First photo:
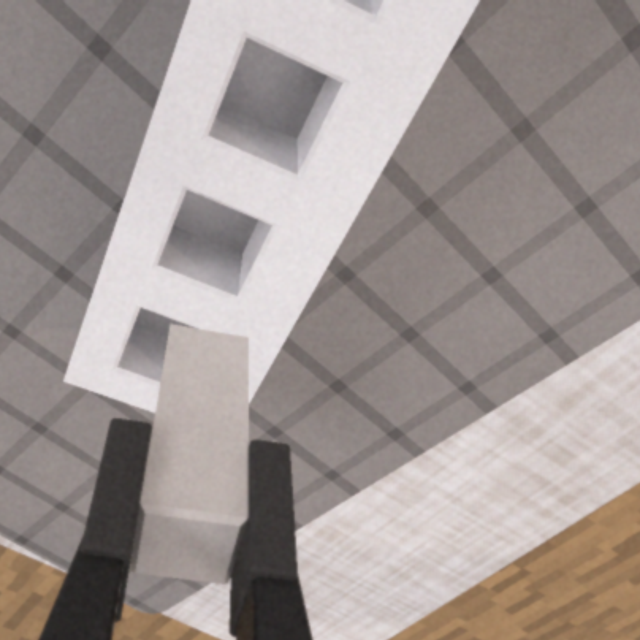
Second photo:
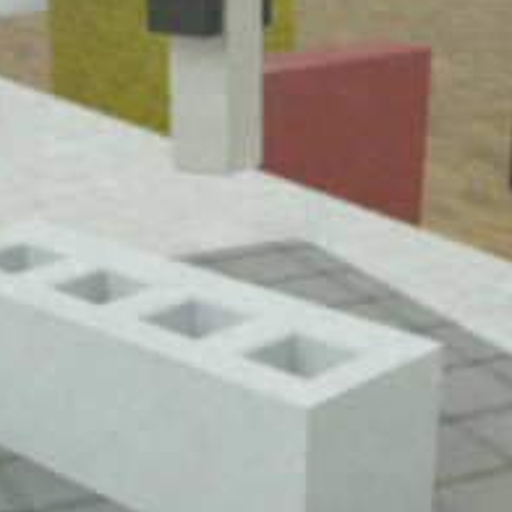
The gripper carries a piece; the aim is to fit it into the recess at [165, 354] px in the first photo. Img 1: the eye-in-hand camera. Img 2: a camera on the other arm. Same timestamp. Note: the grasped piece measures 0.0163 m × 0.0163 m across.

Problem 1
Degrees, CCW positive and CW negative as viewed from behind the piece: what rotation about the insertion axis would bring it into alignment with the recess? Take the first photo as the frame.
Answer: -12°

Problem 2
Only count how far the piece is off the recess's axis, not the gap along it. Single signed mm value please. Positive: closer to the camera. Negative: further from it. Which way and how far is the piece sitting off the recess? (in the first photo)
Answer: 31.2

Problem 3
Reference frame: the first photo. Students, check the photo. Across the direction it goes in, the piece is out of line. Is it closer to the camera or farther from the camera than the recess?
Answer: Closer

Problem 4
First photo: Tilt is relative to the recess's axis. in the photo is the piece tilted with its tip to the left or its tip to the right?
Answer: left

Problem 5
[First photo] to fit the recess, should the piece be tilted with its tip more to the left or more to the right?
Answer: right

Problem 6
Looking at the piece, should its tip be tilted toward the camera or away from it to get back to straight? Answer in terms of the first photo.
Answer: toward

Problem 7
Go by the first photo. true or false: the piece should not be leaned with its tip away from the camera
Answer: true

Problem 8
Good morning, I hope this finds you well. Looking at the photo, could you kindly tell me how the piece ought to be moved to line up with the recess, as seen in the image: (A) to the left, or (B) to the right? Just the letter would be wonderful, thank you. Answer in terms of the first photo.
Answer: A

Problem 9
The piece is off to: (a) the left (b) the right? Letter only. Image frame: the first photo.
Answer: b

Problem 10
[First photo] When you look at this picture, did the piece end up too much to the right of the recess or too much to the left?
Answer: right
